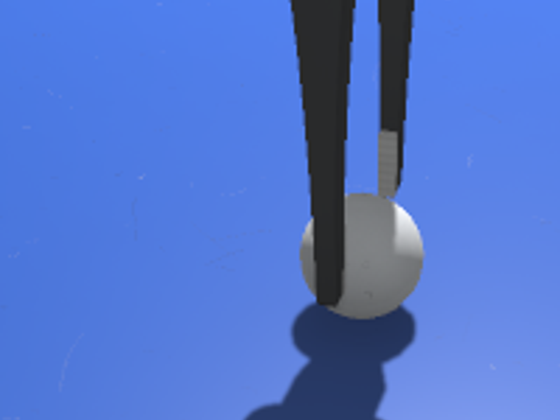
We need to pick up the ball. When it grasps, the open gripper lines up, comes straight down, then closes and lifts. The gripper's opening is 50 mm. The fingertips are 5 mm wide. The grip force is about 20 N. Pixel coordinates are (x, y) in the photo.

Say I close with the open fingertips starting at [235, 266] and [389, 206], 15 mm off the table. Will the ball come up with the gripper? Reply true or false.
false
